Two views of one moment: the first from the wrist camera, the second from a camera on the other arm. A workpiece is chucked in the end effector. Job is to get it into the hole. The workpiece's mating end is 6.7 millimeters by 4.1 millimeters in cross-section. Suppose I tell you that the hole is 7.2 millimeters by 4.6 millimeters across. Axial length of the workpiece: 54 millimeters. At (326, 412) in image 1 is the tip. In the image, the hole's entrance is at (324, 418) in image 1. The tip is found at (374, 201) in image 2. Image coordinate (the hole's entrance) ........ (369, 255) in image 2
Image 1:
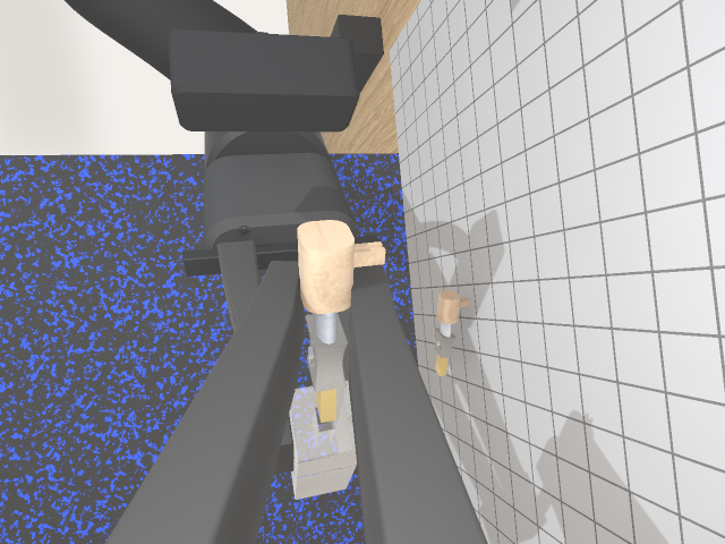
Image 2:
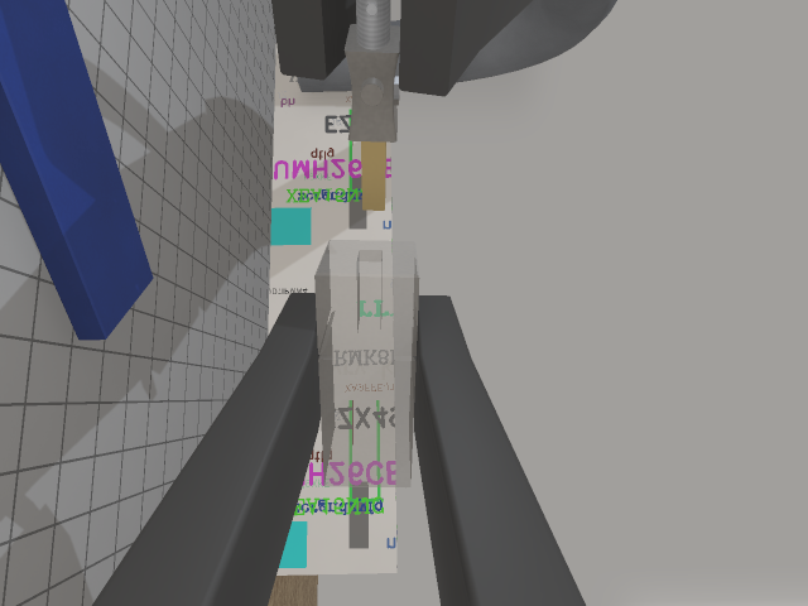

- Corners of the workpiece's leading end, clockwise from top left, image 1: (316, 403), (331, 401), (336, 420), (320, 423)
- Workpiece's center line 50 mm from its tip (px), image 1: (325, 251)
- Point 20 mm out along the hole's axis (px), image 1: (330, 390)
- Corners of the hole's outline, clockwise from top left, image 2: (359, 249), (382, 250), (381, 261), (356, 261)
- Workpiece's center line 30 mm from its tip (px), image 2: (373, 29)
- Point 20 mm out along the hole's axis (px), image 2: (369, 148)
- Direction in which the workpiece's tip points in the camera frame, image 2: [-0.04, 0.72, 0.70]
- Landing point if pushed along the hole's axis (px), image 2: (374, 252)
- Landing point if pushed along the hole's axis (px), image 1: (323, 425)
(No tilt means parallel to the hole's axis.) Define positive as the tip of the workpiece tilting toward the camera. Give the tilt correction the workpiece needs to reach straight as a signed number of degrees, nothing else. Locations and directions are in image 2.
20
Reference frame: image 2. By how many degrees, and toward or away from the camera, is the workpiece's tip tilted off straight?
20 degrees, away from the camera.
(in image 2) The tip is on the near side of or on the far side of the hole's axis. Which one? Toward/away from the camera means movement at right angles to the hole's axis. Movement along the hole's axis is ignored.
Far side
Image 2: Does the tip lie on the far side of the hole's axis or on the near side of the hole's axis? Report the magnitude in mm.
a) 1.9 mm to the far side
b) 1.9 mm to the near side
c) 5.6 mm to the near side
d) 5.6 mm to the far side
a
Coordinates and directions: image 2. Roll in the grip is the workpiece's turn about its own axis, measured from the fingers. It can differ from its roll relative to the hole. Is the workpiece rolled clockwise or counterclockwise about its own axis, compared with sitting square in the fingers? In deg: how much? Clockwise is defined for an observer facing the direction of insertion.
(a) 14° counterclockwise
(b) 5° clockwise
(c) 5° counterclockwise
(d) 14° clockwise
a
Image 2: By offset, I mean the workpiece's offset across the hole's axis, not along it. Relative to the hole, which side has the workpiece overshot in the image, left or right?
Right
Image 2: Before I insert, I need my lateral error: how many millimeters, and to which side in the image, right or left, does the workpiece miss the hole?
0.8 mm, right
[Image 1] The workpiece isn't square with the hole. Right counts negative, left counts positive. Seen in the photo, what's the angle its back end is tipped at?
8°
